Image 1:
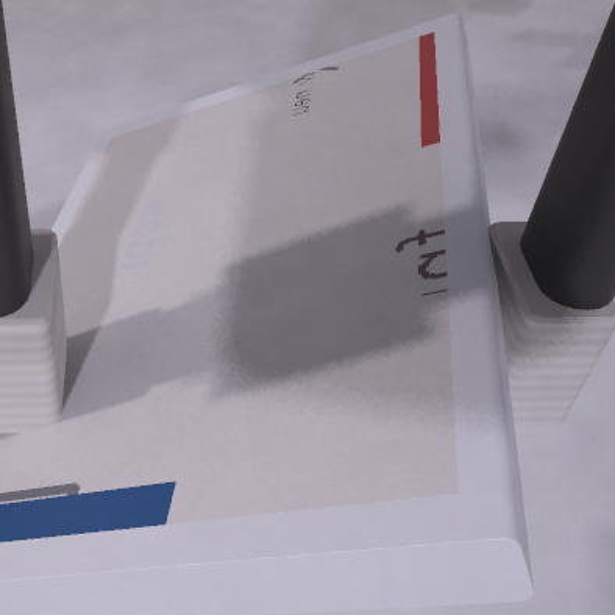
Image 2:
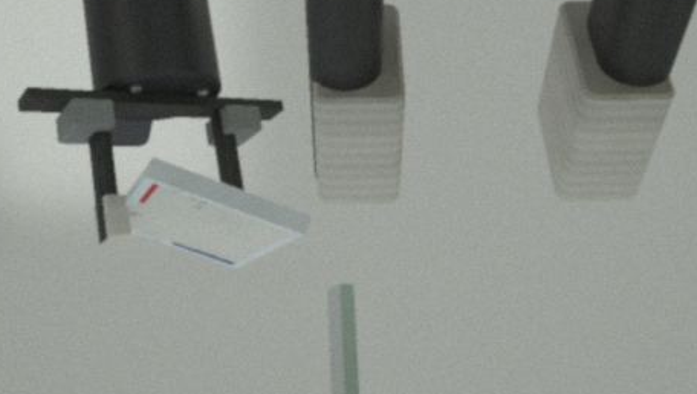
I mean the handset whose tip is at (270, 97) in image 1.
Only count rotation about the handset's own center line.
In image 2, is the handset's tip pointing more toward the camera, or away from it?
Toward

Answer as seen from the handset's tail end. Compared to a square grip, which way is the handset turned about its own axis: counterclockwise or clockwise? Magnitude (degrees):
Counterclockwise, 24°

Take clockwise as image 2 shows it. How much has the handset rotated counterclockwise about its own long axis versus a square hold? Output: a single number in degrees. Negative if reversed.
-24

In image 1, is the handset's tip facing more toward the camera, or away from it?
Away
